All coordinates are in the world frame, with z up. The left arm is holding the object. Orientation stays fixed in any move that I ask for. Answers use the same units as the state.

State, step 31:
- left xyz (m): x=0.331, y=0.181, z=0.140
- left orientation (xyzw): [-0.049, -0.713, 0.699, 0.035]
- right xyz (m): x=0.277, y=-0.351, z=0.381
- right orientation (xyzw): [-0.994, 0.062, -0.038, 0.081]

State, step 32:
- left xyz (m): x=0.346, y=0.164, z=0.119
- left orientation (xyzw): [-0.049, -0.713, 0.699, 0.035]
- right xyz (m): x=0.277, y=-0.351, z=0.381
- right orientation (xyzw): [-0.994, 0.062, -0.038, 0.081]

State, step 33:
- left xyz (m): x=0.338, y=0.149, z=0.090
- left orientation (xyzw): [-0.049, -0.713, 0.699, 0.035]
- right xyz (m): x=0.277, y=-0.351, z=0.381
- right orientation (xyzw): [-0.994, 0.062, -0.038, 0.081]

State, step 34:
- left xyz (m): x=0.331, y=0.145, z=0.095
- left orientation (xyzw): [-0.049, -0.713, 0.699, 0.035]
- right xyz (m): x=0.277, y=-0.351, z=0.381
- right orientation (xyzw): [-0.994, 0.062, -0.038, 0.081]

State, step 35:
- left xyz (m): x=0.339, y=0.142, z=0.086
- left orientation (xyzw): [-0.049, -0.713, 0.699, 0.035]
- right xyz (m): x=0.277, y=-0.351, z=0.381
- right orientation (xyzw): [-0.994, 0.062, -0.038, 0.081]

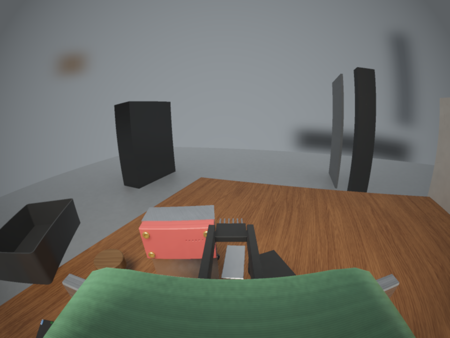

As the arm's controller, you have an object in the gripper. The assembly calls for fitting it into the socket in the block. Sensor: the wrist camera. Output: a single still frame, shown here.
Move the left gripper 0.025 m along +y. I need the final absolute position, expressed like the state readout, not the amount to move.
x=0.339, y=0.167, z=0.086
